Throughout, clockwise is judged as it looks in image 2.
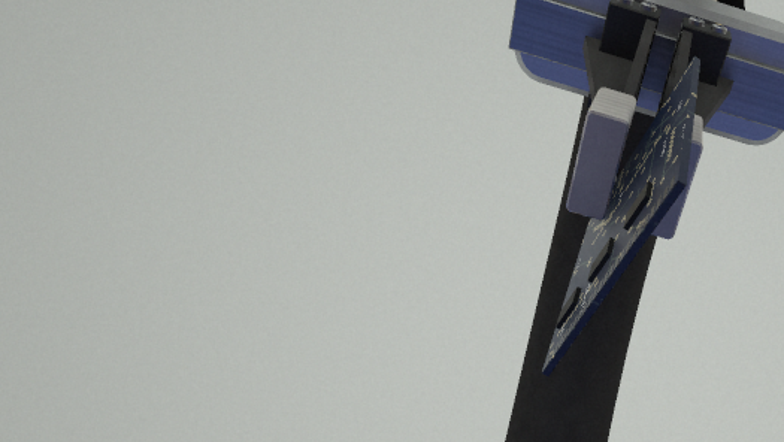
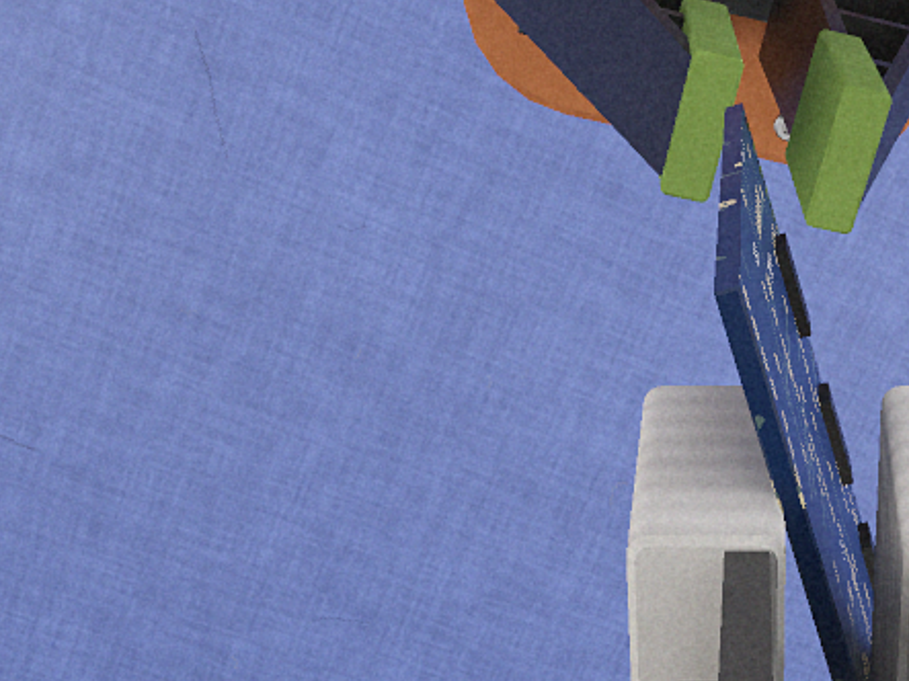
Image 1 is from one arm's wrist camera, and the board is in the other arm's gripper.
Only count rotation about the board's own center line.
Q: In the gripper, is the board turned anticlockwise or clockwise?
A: Anticlockwise

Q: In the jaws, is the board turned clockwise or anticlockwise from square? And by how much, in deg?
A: Anticlockwise, 16.1°

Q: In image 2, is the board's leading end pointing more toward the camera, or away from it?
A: Away
